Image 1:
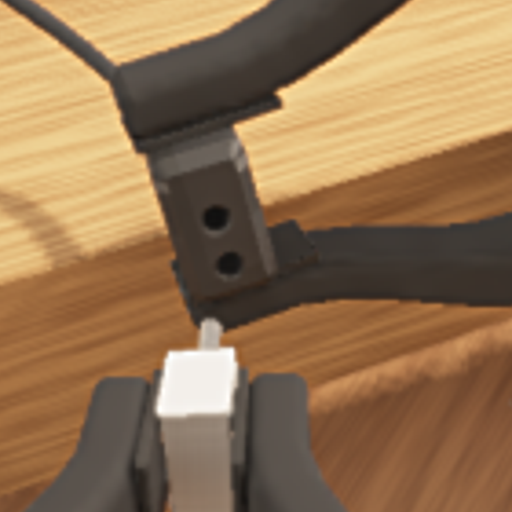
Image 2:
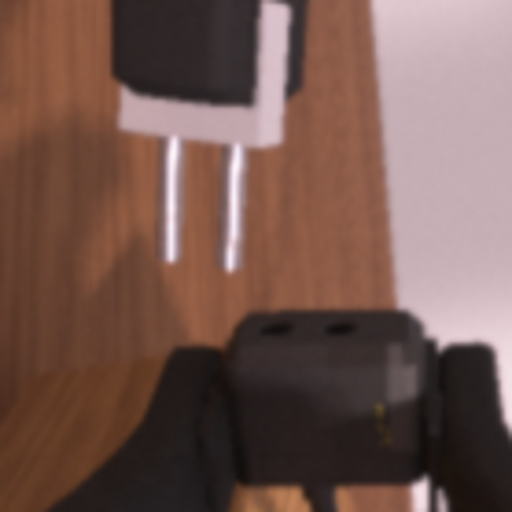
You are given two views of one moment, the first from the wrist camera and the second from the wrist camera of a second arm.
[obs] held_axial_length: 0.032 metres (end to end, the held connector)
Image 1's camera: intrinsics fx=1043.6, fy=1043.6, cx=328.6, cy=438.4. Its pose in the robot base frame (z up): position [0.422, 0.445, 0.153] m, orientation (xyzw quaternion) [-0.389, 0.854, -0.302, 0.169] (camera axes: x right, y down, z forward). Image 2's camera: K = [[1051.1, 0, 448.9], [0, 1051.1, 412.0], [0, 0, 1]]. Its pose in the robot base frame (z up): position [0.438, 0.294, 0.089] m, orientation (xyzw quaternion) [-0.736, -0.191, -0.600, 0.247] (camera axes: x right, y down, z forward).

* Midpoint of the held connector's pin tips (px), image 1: (213, 351)
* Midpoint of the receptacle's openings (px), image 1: (223, 243)
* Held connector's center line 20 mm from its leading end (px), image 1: (205, 419)
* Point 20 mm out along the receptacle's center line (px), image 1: (247, 308)
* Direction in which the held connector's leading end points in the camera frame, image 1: [-0.04, -0.54, 0.84]
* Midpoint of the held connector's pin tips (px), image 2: (197, 262)
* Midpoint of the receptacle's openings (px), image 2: (307, 327)
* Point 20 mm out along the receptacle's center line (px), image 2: (295, 168)
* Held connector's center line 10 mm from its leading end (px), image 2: (200, 183)
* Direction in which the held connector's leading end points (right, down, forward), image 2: [-0.11, 0.94, 0.31]
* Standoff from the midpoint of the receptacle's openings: 0.62 cm
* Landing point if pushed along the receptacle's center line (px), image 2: (203, 307)
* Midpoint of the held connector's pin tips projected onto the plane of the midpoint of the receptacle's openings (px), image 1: (207, 331)
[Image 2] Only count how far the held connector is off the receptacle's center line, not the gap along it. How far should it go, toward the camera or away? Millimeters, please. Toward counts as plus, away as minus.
+8.9 mm
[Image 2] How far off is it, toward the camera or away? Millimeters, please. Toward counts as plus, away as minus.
-8.9 mm
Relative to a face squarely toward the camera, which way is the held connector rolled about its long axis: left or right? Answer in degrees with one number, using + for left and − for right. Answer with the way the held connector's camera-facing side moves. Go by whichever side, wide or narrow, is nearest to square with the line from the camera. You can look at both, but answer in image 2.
+20.5
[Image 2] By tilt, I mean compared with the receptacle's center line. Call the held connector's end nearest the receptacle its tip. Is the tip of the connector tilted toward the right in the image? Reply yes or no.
no
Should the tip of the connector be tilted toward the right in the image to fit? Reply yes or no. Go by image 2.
yes
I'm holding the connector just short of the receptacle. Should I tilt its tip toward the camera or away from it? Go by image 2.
Away from the camera.
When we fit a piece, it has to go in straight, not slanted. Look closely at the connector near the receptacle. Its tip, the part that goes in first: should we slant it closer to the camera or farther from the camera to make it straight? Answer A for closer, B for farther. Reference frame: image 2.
B
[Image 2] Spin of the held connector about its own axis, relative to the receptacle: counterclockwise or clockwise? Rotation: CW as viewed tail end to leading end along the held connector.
Clockwise
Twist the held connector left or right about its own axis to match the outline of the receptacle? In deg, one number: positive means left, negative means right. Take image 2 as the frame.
-10.2
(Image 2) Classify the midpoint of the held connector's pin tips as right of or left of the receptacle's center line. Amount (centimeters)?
1.27 cm left
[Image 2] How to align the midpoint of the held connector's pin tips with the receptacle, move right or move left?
Right
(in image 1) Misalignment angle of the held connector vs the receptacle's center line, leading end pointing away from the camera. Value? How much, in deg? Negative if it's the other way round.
+7.1
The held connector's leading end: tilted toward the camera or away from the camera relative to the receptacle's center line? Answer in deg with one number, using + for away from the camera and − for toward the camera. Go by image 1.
+7.1
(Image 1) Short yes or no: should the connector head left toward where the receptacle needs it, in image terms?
No
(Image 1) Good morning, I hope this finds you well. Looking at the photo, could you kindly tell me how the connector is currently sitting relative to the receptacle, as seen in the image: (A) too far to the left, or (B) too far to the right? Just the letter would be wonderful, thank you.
A
